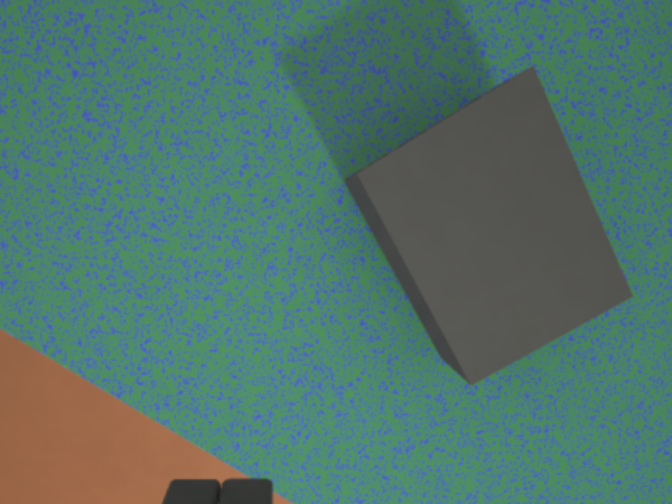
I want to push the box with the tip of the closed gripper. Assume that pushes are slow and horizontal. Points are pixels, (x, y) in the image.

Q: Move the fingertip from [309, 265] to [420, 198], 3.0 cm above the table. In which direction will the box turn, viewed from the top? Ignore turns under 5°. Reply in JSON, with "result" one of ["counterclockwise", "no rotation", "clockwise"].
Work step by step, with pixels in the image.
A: In the image, it goes mostly right.
The center of mass is at [479, 234]. Projected to the push's height, it's at [485, 235].
The push's line passes above the center of mass.
Pushing right, above the center of mass, turns it clockwise.
Answer: {"result": "clockwise"}
